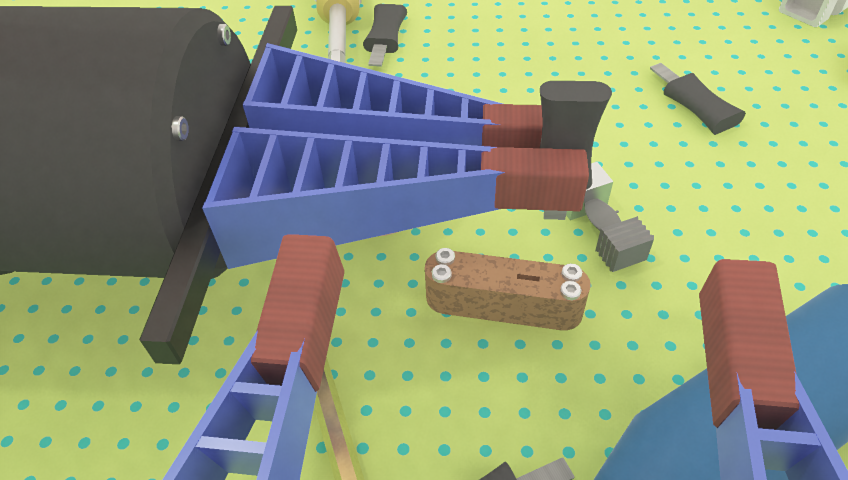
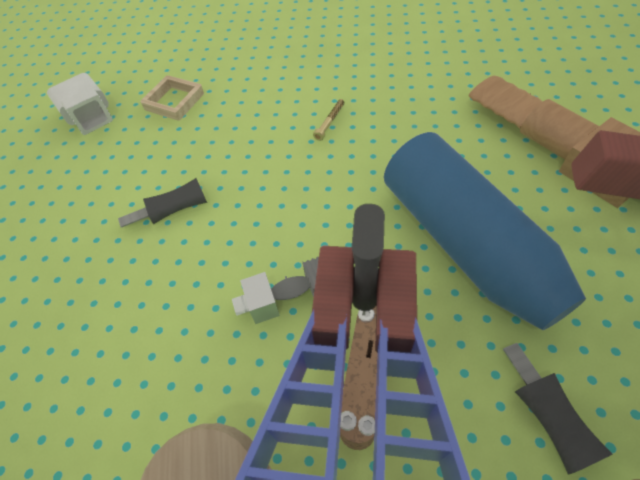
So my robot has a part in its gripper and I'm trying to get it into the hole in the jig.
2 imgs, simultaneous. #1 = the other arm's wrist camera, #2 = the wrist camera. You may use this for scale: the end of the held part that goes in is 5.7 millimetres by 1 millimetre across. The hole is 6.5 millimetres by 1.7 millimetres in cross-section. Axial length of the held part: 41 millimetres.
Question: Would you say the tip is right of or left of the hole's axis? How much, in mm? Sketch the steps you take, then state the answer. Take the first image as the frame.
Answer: Tip at (554, 218), hole at (528, 277)
Gap along the axis ≈ 22.7 mm
Pushed straight in, it lands at (545, 270)
Its miss has a component of 15.8 px right
Scale that way ≈ 3.54 px/mm
Offset = 15.8 / 3.54 = 4.5 mm
Answer: Right, 4.5 mm

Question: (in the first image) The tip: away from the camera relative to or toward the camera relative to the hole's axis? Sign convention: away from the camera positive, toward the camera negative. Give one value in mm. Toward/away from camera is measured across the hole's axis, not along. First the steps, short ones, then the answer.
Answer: The first image: tip at (554, 218), hole at (528, 277)
The second image: tip at (364, 307), hole at (369, 349)
Let g be the gap along the axis, d the offset away from the first image's camera, and s the offset to the right in the first image
s ≈ 4.5 mm
In the first image it looks 16.4 mm out along the axis: 0.61 g + 0.8 d - 0.01 s = 16.4
In the second image it looks -2.9 mm across the axis (right is positive): -1.0 d + 0.1 s = -2.9
Solving: g = 22.6 mm, d = 3.4 mm
Answer: +3.4

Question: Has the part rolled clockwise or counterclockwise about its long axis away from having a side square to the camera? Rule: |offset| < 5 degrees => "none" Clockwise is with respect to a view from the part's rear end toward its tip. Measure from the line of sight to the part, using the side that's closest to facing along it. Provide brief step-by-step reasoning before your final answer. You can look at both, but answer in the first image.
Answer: Across its tip, its midline runs from (543, 217) to (565, 218)
Square to the camera, that would run from (543, 216) to (565, 220)
So it's rolled about 10° counterclockwise
Answer: Counterclockwise

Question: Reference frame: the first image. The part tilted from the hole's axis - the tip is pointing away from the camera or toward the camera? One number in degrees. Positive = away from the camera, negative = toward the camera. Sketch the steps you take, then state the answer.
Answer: Tip at (554, 218)
30 mm back along its center line: (568, 130)
If it were straight, that would be at (568, 130)
The difference has a component of 0.0 px toward the camera
At about 2.88 px/mm, that's 0.0 / 2.88 = 0.0 mm
Its rear end leans asin(0.0 / 30) = 0° that way
Answer: 0

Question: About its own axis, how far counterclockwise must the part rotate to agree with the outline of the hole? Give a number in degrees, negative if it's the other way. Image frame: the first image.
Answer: -6

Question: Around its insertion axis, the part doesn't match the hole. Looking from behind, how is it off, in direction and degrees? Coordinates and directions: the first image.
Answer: Counter-clockwise by 6°
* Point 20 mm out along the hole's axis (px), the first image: (534, 232)
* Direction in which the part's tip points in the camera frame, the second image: [0.09, 0.55, 0.83]
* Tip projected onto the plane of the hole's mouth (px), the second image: (362, 334)
